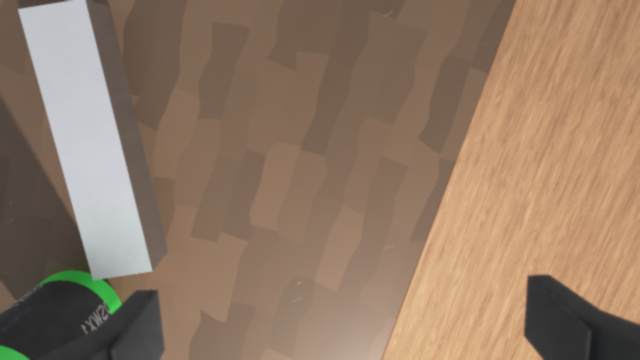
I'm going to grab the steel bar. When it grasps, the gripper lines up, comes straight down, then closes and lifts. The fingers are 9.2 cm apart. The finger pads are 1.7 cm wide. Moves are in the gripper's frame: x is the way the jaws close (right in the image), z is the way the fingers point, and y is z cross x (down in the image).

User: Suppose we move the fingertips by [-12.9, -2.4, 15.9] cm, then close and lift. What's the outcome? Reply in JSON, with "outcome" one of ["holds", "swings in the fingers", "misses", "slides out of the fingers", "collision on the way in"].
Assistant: {"outcome": "holds"}

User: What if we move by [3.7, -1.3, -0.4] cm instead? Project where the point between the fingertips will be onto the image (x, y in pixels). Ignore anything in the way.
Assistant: [500, 265]
